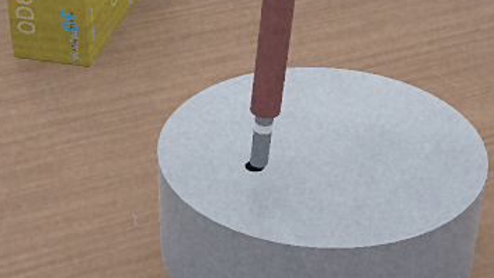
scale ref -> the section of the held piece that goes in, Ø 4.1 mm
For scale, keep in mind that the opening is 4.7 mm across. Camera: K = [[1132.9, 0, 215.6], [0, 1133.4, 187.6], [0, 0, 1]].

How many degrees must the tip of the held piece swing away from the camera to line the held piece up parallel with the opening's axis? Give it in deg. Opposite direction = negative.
-1
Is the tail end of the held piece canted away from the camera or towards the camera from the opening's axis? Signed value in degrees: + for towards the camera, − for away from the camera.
1
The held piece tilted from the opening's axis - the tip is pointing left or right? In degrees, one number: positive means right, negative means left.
-4
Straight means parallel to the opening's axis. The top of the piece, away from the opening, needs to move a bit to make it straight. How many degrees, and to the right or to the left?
4° to the left
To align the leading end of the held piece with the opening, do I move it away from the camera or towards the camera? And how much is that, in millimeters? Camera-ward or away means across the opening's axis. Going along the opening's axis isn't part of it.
Away, 4.5 mm
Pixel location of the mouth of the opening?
(254, 166)
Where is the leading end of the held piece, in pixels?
(258, 162)
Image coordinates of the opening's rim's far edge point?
(254, 160)
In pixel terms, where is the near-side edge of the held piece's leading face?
(258, 168)
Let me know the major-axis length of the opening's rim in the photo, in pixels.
20 px
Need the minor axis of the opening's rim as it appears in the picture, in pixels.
11 px
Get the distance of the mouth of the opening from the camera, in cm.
26.1 cm
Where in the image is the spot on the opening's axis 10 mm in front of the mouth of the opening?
(255, 129)
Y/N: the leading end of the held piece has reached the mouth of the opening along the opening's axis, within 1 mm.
No
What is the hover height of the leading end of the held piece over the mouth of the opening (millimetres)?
4.0 mm
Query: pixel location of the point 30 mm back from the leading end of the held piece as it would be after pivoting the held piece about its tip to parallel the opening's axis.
(262, 43)
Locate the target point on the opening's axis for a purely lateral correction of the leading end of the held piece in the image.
(255, 151)
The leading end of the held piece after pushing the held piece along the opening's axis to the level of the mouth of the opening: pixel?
(258, 177)
